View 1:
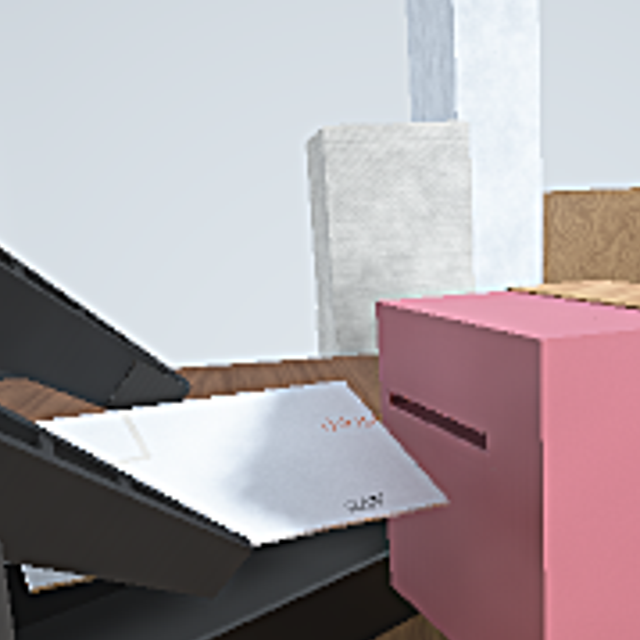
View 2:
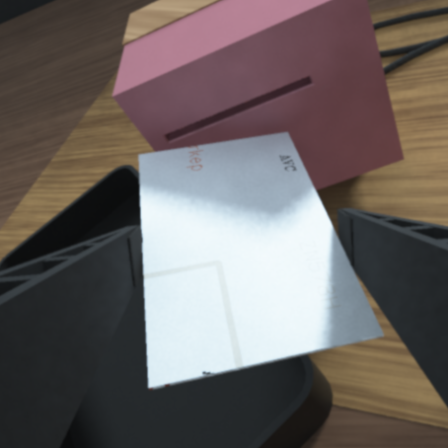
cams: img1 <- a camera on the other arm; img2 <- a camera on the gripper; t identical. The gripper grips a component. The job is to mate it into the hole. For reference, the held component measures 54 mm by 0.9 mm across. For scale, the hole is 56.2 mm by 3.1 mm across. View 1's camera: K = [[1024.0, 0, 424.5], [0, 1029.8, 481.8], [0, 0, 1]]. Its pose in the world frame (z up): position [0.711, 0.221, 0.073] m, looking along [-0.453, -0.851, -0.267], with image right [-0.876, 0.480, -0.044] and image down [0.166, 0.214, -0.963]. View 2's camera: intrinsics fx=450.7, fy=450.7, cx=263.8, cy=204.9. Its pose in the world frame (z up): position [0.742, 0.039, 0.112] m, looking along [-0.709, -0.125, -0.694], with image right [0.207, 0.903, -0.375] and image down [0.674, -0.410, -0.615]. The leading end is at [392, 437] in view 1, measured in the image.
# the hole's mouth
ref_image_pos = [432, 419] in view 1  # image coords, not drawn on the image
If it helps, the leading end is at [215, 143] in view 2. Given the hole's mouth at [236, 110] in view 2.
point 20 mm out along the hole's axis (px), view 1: [347, 430]
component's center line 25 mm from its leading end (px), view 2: [226, 188]
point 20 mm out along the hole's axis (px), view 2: [239, 146]
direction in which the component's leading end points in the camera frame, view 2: [-0.22, -0.67, 0.71]
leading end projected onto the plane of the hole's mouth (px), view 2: [214, 134]
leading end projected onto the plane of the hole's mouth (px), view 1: [415, 434]
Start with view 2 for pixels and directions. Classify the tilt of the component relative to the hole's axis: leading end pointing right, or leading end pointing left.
left
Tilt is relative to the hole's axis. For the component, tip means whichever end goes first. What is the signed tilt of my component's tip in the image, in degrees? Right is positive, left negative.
-7°
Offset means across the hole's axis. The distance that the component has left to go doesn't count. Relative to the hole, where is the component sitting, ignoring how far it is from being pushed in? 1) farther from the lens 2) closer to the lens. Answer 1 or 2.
1
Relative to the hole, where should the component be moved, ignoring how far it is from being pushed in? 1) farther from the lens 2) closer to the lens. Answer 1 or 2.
2
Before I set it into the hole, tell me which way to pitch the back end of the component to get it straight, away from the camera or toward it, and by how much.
Away from the camera by 3°
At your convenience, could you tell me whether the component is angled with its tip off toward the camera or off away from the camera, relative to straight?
Away
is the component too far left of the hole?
yes
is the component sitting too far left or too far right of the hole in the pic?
too far left
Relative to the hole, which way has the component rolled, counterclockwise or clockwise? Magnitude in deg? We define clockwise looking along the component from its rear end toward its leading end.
clockwise, 21 degrees
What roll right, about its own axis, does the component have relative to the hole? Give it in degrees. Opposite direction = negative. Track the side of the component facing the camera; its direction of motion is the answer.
21
